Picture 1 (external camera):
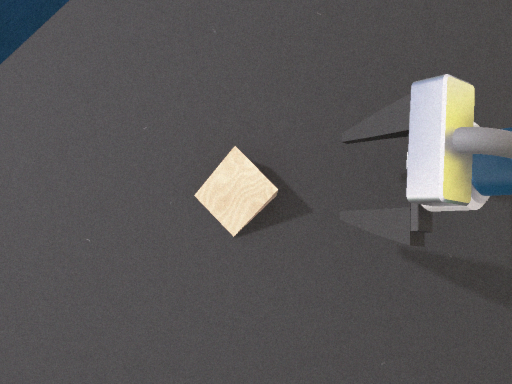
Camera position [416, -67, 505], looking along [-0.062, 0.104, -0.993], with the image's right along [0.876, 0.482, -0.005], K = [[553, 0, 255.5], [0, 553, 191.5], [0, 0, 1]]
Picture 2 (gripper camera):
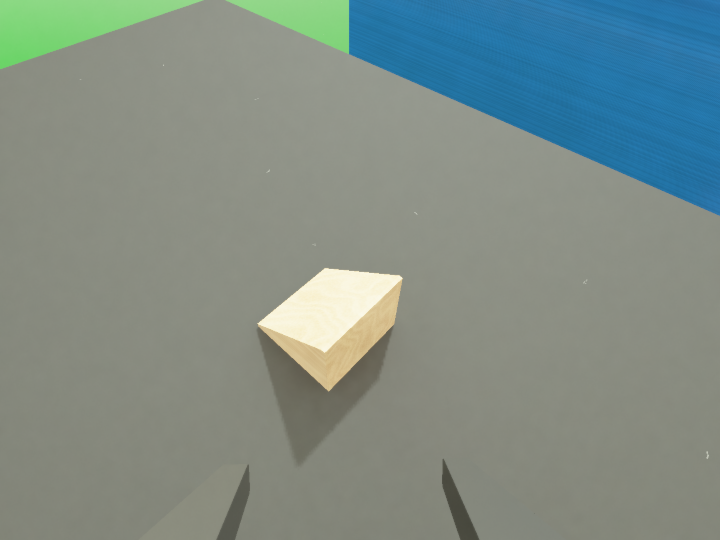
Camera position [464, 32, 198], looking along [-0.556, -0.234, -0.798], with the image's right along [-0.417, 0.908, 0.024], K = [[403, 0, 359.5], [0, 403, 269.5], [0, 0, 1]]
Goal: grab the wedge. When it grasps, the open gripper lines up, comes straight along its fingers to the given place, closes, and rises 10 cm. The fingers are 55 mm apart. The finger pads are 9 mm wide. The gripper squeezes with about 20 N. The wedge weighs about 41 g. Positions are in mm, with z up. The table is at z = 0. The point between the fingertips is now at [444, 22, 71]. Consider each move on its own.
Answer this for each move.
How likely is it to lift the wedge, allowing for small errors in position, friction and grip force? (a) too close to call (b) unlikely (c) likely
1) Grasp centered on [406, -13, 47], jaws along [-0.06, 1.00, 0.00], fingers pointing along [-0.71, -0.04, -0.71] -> b
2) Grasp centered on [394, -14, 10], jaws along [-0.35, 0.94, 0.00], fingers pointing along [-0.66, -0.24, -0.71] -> b
